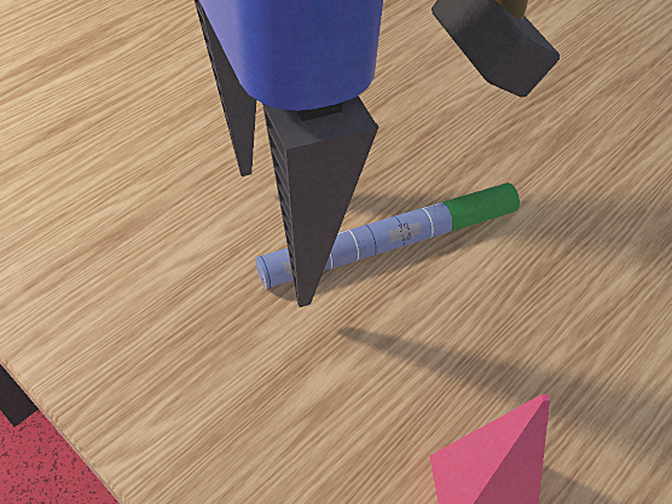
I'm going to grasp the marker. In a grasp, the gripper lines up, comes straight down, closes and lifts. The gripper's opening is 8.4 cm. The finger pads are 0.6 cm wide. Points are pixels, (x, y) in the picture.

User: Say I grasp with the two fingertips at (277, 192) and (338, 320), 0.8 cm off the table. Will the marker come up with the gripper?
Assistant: Yes.
